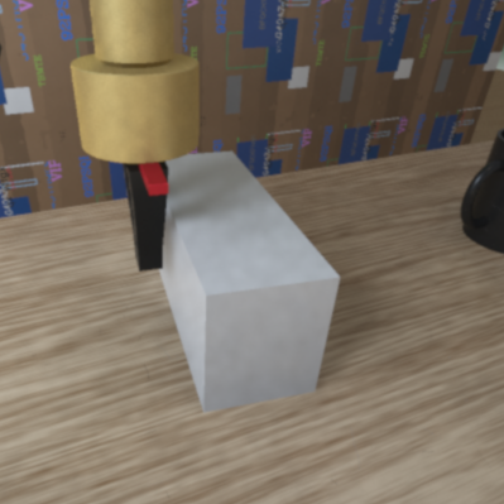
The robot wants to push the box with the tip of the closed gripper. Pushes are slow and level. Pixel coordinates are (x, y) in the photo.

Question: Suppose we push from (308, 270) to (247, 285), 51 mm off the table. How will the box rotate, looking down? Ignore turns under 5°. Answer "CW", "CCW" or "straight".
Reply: CW
